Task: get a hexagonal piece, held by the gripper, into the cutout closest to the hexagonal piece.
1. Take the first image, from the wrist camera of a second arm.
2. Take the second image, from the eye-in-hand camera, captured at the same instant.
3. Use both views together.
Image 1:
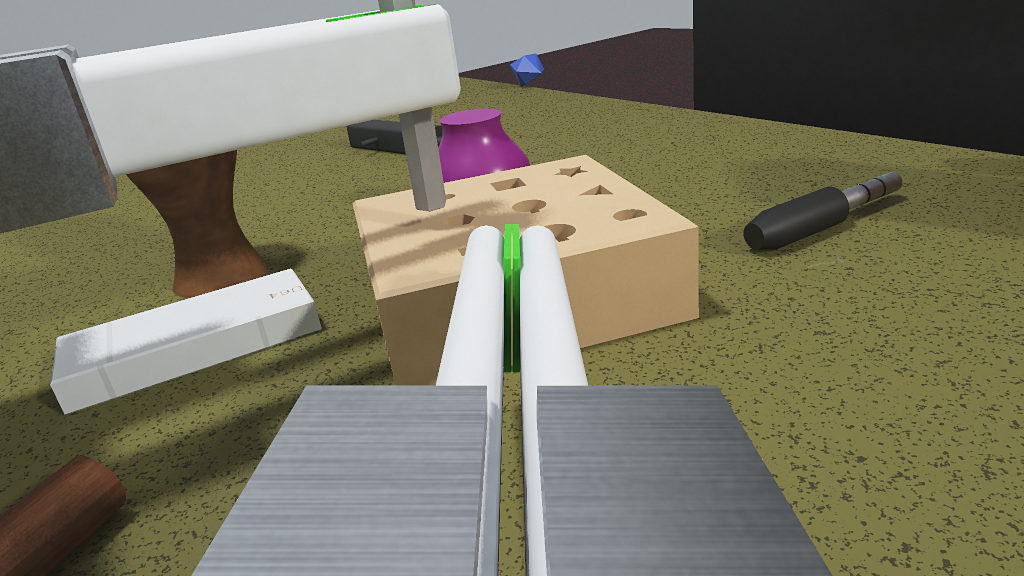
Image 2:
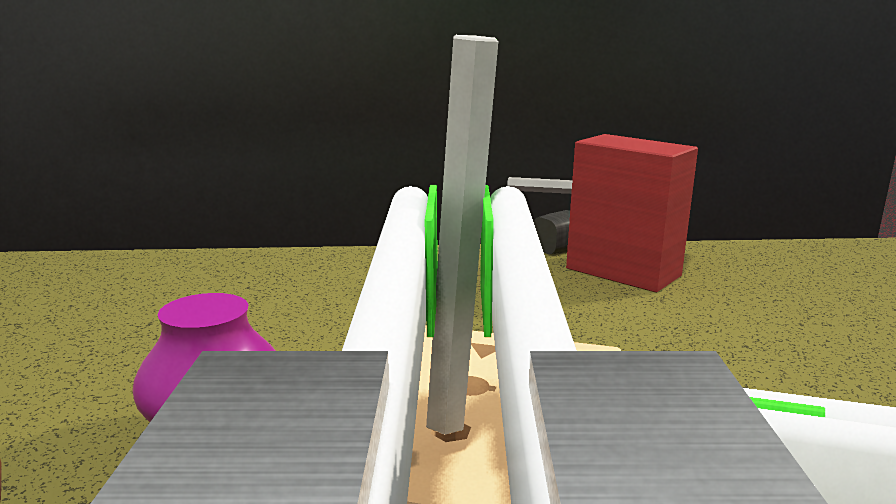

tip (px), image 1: (431, 205)
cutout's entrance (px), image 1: (458, 220)
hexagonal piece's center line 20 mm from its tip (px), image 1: (418, 130)
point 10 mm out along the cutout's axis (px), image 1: (452, 184)
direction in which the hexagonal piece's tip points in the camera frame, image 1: [0.10, 0.87, 0.48]
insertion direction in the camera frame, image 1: [0.12, 0.89, 0.44]
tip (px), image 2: (444, 423)
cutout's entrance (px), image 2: (450, 430)
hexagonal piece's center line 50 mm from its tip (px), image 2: (464, 184)
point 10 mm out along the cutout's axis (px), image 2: (451, 389)
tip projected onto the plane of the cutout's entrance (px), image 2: (444, 447)
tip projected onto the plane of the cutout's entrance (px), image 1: (435, 225)
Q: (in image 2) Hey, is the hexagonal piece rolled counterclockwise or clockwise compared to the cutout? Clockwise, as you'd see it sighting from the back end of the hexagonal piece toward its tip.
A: counterclockwise
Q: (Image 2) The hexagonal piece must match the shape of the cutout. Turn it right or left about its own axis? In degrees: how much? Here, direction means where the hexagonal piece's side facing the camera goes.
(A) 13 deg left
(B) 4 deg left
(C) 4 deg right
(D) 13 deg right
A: A
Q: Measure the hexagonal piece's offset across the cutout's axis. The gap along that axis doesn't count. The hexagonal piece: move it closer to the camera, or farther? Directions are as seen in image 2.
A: Farther
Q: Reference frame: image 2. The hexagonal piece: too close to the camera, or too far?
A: Too close
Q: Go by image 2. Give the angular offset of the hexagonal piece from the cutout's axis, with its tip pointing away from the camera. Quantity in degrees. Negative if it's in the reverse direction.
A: 1
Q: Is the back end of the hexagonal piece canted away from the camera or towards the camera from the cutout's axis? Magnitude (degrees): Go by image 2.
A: towards, 1 deg
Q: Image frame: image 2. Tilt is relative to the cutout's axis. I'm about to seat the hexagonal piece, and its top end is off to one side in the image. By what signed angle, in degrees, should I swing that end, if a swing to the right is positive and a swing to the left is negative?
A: -3°
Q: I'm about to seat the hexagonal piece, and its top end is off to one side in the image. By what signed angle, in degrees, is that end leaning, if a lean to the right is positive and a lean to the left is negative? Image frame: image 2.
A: 3°
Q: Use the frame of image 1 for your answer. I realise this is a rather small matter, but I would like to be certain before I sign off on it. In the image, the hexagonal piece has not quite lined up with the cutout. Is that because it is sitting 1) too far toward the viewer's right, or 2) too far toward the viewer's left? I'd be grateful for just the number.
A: 2
